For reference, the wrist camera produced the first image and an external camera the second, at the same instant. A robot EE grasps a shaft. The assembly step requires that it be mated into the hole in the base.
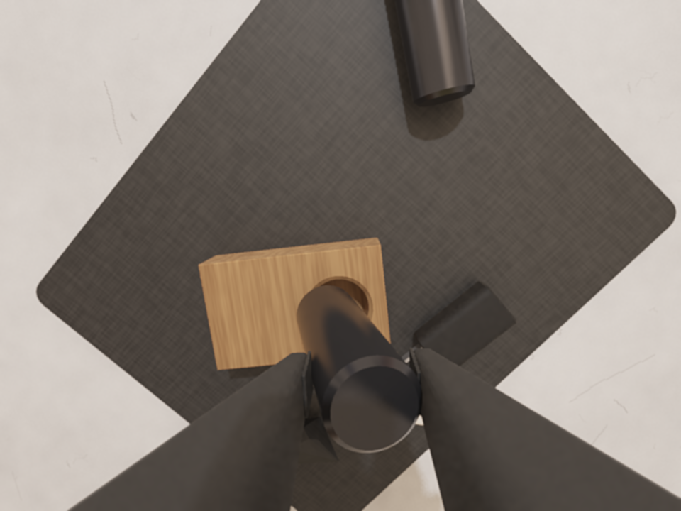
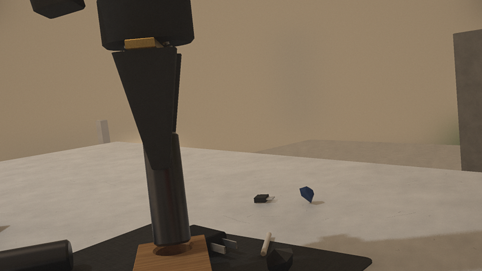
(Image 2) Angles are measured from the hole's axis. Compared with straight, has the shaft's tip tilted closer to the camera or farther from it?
Closer to the camera.
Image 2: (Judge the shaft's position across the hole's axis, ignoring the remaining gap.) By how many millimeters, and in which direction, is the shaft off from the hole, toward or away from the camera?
6 mm toward the camera
